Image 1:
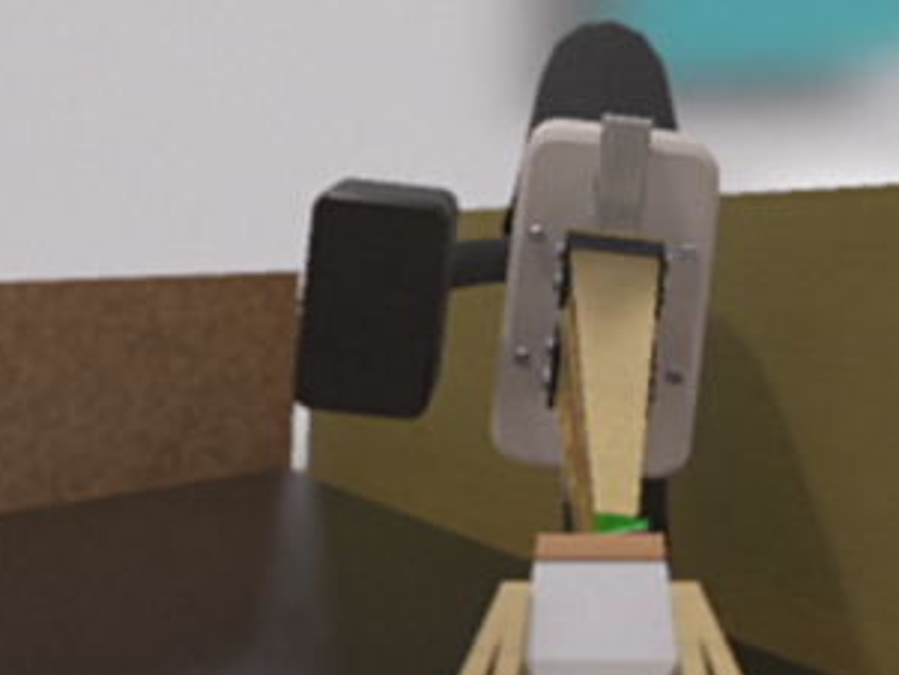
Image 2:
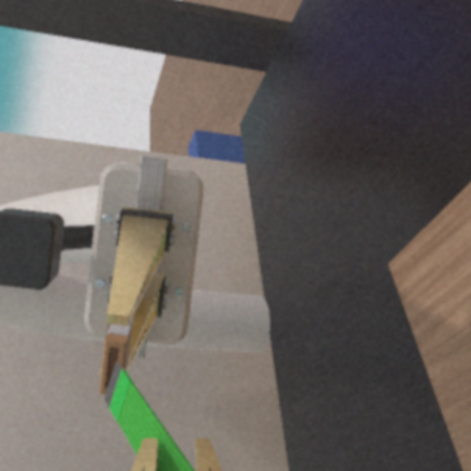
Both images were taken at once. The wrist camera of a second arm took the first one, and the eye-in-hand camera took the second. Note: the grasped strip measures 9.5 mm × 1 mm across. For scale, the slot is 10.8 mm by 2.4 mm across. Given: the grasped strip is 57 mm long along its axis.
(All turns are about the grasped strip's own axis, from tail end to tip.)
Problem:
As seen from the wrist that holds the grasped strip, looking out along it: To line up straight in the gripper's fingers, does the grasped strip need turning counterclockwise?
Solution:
Yes
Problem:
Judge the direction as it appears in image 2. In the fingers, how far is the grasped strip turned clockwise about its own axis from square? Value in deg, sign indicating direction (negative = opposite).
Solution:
19
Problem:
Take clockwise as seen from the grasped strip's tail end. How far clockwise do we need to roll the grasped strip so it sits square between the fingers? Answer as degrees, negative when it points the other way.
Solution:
-19
